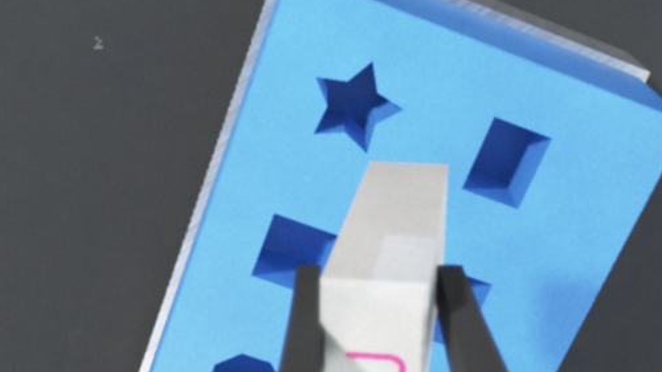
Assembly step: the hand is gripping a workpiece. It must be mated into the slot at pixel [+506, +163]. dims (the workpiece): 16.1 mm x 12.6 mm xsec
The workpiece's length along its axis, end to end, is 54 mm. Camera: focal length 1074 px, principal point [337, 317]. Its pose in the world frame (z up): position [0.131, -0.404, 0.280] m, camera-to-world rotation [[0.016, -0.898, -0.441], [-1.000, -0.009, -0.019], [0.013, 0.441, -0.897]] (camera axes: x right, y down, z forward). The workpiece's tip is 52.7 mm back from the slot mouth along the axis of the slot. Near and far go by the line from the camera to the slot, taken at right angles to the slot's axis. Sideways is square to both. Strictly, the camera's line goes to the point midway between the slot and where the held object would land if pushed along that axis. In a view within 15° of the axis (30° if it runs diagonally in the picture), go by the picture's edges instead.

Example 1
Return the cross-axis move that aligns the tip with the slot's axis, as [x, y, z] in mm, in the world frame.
[-9.0, -25.1, 0.0]
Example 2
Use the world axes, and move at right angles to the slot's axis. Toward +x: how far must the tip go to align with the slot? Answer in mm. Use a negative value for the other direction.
-9
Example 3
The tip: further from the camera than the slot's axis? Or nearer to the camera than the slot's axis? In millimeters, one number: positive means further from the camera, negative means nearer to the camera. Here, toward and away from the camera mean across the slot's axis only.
-18
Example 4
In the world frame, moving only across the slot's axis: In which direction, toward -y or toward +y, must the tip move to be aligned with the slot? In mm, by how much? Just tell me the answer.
25 mm -y
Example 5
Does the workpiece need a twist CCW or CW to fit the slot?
It needs a 21° twist CW.
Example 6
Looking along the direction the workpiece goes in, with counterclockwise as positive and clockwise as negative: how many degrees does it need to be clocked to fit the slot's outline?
-21°
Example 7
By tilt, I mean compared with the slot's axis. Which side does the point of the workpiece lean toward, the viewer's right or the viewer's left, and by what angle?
The viewer's right, 7°
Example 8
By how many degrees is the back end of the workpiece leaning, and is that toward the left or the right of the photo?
7°, toward the left.
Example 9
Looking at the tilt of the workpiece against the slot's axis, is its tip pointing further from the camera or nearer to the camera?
Further
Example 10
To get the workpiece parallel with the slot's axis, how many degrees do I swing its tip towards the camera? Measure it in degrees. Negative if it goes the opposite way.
6
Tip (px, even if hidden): [407, 210]
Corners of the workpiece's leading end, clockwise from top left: [373, 163], [444, 166], [440, 254], [371, 251]
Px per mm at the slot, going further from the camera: 4.5
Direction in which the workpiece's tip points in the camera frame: [0.14, -0.39, 0.91]
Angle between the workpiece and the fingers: 9 degrees
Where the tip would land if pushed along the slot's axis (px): [389, 120]
